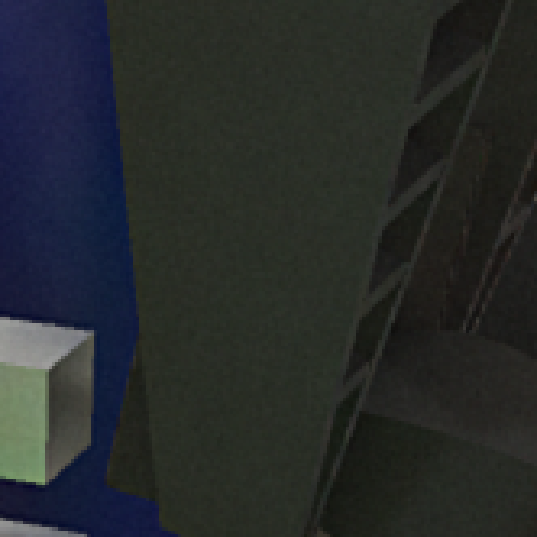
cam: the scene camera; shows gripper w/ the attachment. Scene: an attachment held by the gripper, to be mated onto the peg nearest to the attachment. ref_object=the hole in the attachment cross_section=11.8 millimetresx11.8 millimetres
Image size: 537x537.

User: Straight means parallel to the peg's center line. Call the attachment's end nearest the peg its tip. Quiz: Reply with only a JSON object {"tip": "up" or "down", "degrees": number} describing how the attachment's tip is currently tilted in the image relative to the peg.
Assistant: {"tip": "up", "degrees": 8}
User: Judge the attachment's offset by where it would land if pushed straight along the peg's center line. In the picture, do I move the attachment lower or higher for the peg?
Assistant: Move it lower in the picture.
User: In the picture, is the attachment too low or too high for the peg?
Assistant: It's too high in the picture.
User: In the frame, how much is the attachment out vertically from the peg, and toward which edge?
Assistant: 4.9 mm, toward the top edge
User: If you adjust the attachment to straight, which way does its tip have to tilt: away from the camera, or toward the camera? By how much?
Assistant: Away from the camera, 11 degrees
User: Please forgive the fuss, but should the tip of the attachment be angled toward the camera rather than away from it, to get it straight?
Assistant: No
